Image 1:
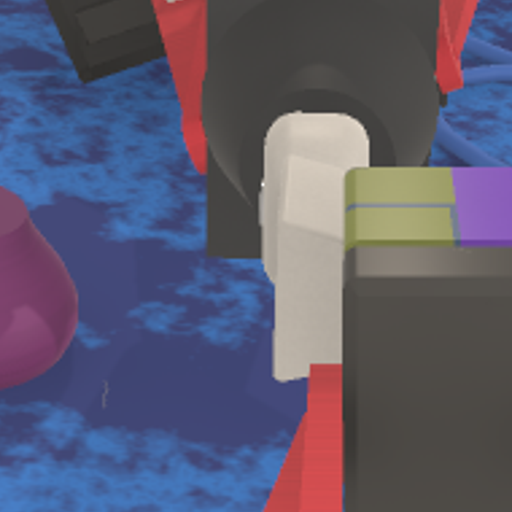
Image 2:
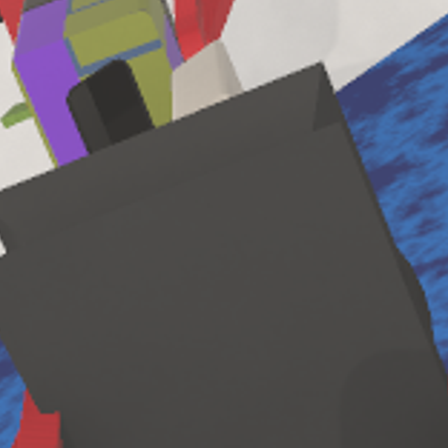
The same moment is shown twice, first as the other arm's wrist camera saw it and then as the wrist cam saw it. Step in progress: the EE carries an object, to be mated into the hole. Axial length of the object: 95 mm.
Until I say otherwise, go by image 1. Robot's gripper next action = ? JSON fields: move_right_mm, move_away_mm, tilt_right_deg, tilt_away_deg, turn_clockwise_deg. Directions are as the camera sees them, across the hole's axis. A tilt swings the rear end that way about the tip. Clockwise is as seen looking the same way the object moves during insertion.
{"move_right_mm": 15.3, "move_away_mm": -1.0, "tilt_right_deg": 0, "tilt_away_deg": 0, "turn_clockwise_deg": 2}
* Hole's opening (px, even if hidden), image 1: (429, 297)
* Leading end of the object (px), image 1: (310, 307)
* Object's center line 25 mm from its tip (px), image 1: (313, 229)
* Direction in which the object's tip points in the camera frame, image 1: [0.00, 0.43, -0.90]
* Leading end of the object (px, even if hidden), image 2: (221, 116)
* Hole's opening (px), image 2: (121, 141)
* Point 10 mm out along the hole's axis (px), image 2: (121, 166)
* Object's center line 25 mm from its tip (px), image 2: (228, 179)
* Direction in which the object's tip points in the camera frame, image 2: [-0.01, -0.46, 0.89]
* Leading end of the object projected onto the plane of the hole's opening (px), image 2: (221, 115)
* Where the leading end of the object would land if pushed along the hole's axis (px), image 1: (310, 307)
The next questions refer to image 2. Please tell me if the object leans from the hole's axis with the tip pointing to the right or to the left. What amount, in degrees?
0°
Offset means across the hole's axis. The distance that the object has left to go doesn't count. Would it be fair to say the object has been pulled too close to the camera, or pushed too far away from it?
pulled
